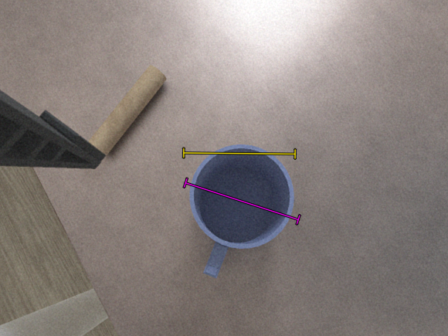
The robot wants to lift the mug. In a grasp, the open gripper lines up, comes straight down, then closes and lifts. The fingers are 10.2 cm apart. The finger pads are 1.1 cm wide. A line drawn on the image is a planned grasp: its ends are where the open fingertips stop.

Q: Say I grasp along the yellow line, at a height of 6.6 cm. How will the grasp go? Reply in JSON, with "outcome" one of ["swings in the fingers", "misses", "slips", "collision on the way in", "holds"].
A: {"outcome": "slips"}
